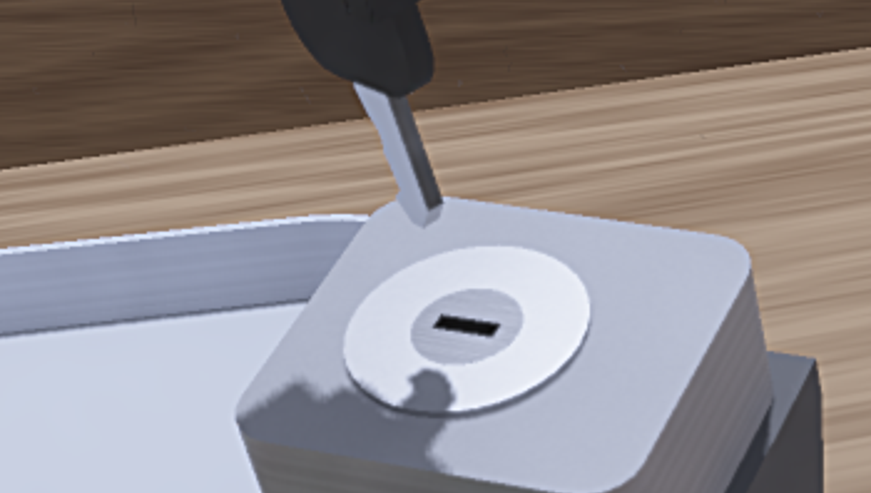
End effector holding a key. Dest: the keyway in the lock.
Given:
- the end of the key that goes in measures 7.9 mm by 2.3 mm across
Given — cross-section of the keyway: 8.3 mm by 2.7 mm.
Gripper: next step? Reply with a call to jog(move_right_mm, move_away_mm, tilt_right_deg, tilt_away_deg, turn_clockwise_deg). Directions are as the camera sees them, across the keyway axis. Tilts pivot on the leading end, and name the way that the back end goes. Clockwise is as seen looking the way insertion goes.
jog(1.3, -1.2, 4, -11, -28)
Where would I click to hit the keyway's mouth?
[466, 326]
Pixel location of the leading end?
[425, 221]
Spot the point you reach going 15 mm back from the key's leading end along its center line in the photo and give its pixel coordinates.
[386, 110]
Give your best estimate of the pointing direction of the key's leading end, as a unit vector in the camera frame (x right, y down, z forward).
[0.22, 0.83, 0.51]
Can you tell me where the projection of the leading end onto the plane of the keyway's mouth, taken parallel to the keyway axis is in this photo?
[454, 323]
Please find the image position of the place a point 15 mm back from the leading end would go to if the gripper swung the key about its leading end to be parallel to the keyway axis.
[397, 120]
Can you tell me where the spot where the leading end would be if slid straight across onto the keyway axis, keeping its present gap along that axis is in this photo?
[438, 223]
